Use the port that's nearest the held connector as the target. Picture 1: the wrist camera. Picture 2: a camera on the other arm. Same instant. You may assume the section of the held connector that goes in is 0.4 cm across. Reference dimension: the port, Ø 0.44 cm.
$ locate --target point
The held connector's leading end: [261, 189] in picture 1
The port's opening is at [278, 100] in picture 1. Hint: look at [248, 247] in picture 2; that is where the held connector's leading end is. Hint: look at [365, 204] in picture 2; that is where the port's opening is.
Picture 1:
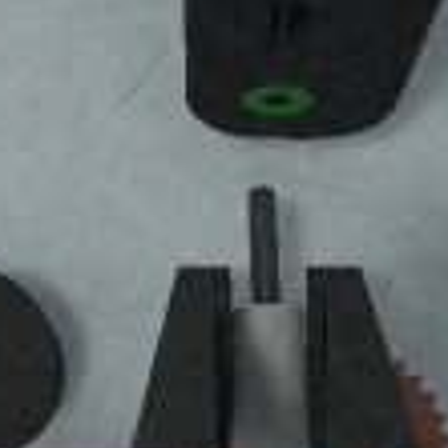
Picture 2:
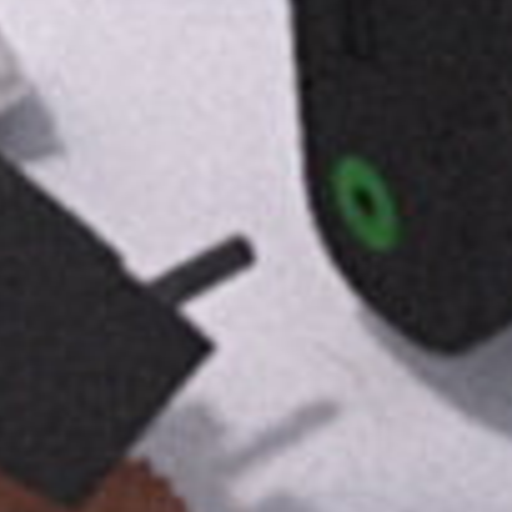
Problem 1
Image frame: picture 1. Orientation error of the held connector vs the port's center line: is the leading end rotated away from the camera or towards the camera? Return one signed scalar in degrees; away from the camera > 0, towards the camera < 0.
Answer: 0

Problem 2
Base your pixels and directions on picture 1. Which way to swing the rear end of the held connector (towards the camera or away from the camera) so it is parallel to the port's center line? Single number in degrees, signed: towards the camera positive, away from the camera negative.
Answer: 0

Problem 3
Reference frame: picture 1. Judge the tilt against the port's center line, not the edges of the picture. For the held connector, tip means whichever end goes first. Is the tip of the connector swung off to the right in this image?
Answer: No.

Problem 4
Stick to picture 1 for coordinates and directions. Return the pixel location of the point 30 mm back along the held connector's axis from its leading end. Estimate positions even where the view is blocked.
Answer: [270, 396]

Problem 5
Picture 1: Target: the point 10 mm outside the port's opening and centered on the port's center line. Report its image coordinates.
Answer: [278, 165]

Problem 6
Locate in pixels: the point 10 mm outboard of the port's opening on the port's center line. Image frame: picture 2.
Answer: [290, 243]

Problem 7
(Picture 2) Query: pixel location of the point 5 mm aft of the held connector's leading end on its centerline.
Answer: [210, 268]

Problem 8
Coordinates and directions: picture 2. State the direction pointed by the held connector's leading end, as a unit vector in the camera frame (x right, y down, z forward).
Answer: [0.77, -0.51, 0.37]

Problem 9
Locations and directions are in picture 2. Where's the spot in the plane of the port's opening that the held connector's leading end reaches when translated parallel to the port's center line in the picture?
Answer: [351, 194]

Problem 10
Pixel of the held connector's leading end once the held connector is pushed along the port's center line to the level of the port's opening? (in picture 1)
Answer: [260, 100]
